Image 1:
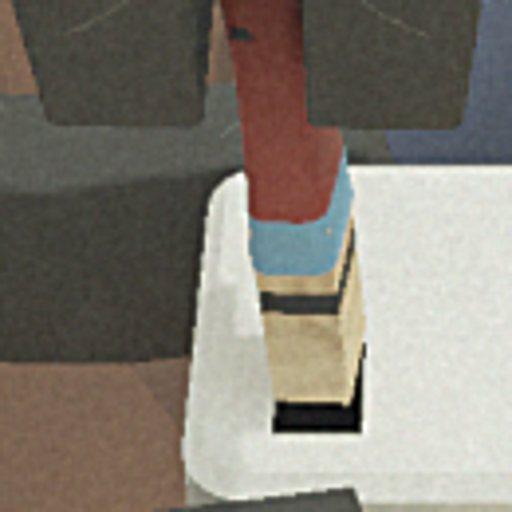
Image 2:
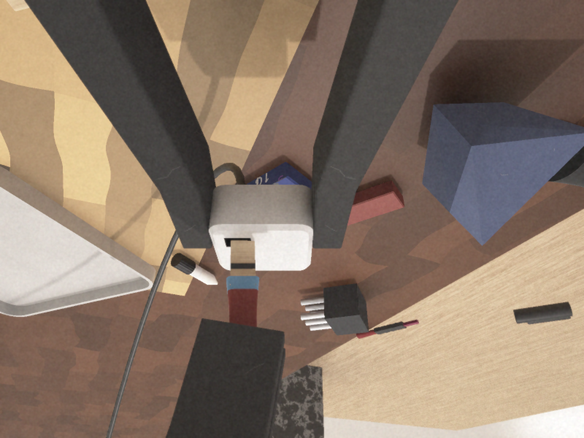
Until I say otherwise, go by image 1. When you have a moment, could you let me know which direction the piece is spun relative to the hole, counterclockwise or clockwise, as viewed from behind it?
Clockwise

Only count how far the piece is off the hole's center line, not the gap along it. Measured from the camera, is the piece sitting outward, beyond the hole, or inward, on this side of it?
Outward

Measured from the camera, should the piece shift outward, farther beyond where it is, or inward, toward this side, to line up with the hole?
Inward

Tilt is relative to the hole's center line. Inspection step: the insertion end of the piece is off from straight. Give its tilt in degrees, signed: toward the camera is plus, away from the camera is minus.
4°

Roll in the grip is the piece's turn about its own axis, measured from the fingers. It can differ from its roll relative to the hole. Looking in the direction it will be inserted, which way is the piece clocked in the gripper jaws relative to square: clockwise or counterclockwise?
Clockwise

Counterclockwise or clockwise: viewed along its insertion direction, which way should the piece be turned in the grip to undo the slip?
It should be turned counterclockwise in the grip.

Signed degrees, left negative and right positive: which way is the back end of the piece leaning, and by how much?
-5°

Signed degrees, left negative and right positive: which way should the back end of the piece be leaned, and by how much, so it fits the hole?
+5°

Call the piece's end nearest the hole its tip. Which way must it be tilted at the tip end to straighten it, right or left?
left
